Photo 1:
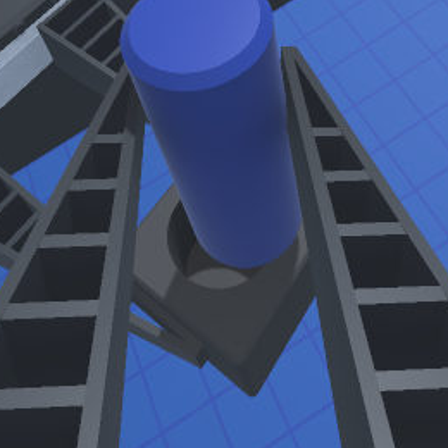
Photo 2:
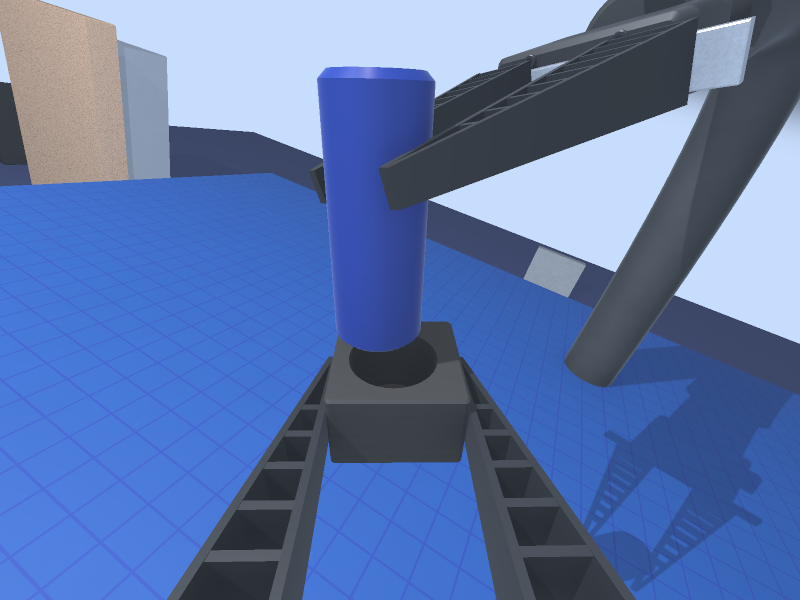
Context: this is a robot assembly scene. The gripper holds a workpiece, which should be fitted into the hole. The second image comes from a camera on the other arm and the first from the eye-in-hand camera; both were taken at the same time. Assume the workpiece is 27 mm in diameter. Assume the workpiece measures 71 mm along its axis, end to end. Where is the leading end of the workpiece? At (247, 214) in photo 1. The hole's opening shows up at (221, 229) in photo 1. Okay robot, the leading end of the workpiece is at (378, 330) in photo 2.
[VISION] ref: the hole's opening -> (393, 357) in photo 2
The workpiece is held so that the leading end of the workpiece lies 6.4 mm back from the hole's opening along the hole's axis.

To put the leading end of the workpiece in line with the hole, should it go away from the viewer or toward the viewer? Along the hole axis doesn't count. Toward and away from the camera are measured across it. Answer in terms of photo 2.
Toward
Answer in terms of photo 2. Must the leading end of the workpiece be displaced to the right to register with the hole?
Yes
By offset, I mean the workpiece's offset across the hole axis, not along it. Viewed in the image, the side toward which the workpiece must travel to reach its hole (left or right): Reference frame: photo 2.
Right
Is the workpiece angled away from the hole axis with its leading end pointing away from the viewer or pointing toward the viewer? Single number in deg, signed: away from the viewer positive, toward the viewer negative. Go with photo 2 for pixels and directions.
-0.1
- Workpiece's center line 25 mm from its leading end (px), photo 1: (232, 160)
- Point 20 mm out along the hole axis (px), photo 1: (208, 189)
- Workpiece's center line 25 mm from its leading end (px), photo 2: (378, 258)
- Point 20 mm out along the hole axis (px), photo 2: (394, 303)
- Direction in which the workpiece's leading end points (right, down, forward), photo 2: [-0.02, 0.87, 0.50]
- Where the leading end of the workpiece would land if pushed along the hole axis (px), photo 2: (378, 346)
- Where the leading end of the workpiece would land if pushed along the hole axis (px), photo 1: (250, 226)
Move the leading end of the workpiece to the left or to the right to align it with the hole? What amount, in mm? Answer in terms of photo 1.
7.2 mm left
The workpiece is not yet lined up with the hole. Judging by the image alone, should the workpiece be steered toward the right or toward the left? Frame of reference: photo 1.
Toward the left
